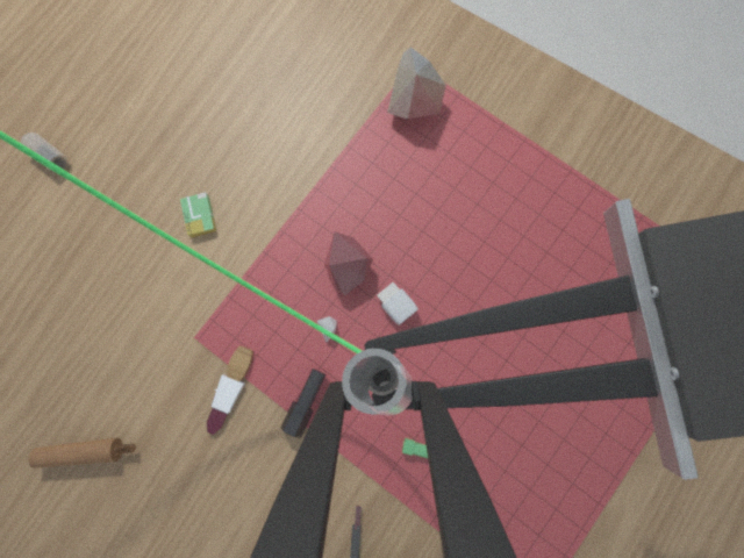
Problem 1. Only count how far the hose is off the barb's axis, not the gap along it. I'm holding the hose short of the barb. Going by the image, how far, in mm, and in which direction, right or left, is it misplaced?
2.7 mm, right

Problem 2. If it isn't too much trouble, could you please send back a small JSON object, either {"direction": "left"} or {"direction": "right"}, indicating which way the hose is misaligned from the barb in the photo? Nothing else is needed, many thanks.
{"direction": "right"}

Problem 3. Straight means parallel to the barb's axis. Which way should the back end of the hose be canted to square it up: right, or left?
It should be canted right.

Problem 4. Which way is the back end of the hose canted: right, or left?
It's canted left.

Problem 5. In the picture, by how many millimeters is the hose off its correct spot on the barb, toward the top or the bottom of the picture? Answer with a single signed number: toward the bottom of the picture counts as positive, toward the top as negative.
+4.4 mm

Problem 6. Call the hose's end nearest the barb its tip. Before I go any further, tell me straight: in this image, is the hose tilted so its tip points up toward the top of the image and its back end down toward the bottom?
No

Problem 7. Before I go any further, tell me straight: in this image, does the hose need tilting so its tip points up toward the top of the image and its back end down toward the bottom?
Yes
